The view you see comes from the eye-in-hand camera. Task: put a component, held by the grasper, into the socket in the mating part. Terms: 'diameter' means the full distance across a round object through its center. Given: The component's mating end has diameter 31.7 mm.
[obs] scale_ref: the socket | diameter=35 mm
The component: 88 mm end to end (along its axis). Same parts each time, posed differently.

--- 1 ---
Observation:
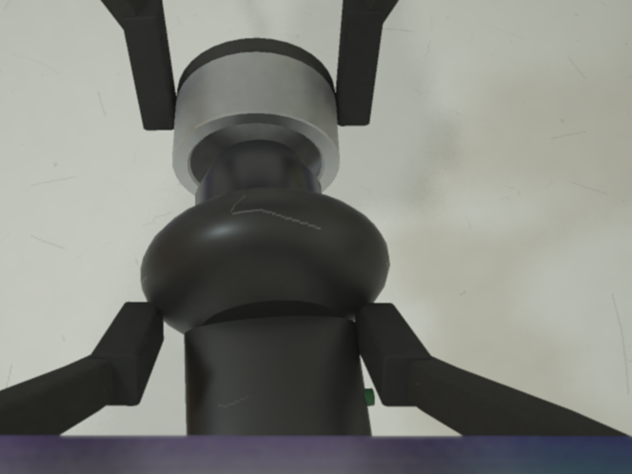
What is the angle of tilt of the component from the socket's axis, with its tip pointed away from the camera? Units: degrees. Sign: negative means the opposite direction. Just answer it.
0
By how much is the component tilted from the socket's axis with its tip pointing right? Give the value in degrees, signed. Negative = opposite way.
-4
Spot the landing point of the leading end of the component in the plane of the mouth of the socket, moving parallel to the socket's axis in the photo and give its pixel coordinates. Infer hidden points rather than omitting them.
(255, 157)

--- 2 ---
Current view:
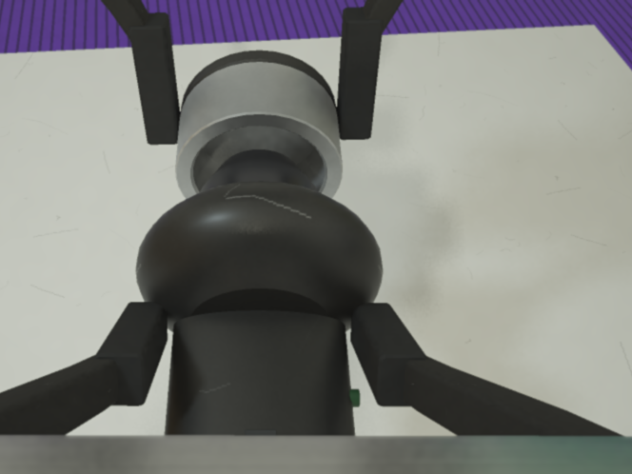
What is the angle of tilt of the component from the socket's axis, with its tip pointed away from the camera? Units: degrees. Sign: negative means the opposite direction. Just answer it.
0
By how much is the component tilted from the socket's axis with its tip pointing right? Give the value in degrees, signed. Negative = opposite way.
0
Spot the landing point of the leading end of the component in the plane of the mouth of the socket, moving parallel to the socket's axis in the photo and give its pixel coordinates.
(258, 178)

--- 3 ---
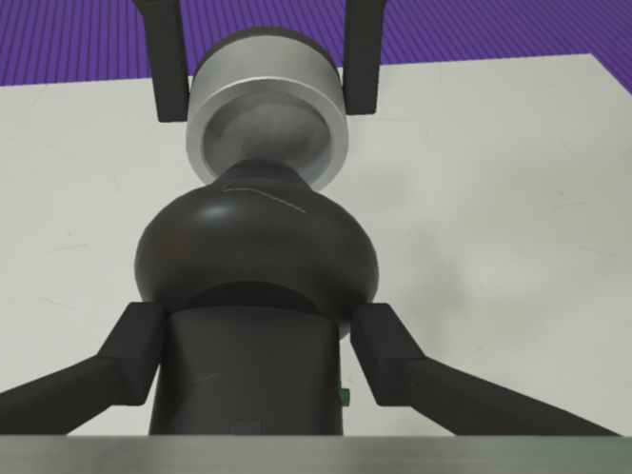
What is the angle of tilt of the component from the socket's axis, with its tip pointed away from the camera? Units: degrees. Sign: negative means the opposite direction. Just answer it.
0
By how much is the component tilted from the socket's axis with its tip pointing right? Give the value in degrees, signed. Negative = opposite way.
3
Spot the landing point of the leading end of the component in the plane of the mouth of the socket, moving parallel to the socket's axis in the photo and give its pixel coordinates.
(261, 166)

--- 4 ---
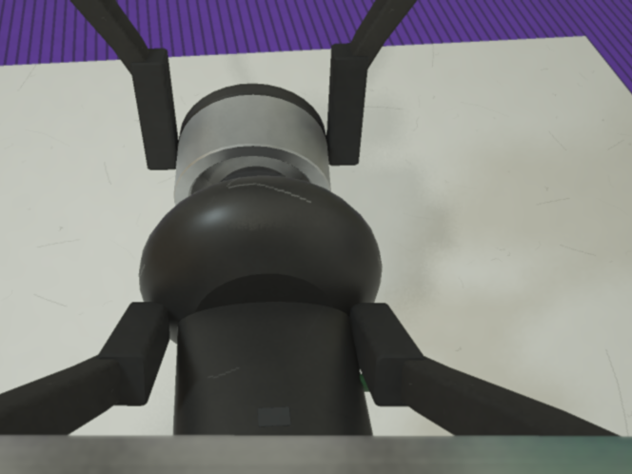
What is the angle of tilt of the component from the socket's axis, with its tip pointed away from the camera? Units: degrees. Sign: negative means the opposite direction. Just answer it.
11
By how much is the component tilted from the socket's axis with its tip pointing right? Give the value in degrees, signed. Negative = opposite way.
-3
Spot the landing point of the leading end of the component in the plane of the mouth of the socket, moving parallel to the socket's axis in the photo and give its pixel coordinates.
(254, 193)
